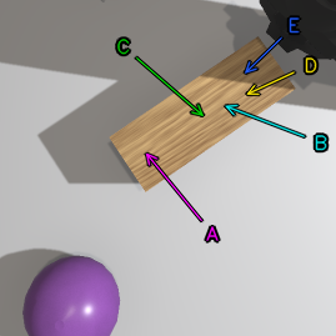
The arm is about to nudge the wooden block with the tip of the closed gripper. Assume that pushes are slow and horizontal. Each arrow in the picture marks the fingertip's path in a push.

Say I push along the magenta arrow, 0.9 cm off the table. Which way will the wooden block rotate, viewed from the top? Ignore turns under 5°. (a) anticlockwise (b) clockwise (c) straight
b
